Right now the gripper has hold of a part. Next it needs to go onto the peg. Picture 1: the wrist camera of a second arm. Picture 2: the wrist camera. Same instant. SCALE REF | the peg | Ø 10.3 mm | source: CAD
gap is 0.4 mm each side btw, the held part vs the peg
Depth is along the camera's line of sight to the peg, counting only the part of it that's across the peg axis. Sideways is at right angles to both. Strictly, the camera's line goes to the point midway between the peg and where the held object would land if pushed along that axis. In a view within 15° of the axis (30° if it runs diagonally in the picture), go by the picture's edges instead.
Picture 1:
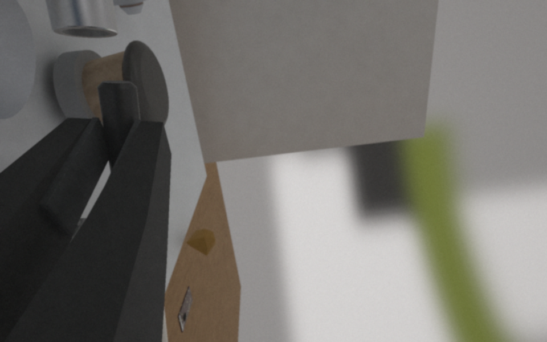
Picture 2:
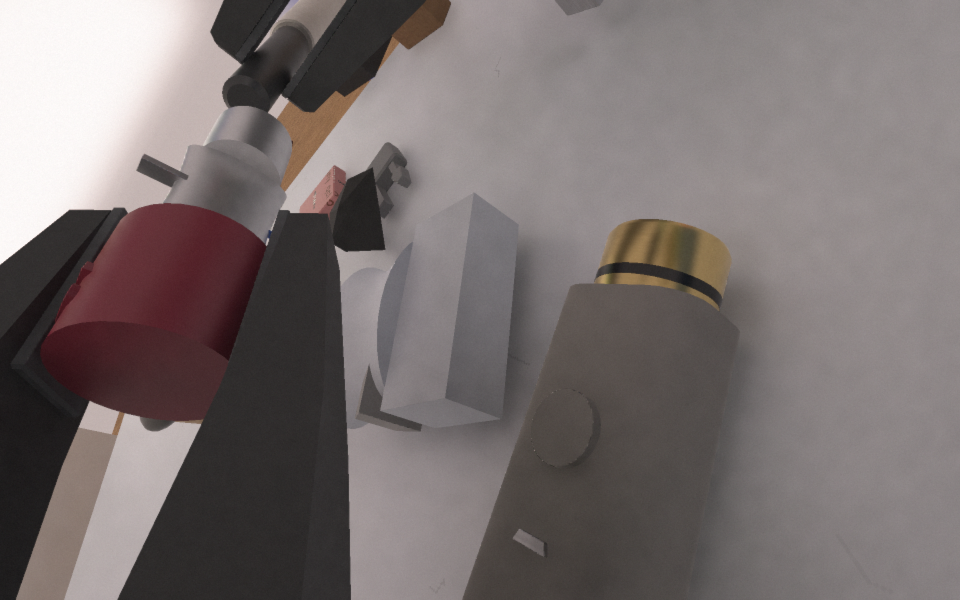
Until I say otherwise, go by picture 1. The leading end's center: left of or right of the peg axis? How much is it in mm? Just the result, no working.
Left, 5.6 mm

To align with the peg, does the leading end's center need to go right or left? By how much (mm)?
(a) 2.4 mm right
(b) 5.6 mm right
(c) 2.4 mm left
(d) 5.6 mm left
b

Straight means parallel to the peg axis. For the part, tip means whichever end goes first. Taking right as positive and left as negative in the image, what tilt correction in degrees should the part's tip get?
-2°

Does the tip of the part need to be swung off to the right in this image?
No.

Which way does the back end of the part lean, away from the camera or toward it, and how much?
Away from the camera, 8 degrees.

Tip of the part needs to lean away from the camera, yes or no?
Yes
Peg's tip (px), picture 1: (116, 81)
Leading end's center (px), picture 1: (86, 33)
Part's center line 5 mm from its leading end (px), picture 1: (82, 12)
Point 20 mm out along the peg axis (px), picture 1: (106, 2)
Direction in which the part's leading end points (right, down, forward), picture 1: [0.04, 0.96, 0.26]
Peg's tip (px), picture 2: (244, 100)
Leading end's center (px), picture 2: (254, 139)
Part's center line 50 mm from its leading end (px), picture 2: (172, 325)
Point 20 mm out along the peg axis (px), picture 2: (214, 137)
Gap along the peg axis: 12.4 mm
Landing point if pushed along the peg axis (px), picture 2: (269, 117)
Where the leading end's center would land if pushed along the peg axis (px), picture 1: (94, 80)

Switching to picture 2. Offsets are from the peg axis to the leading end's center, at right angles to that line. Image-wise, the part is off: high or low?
Low

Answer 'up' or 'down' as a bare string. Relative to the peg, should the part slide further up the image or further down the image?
up
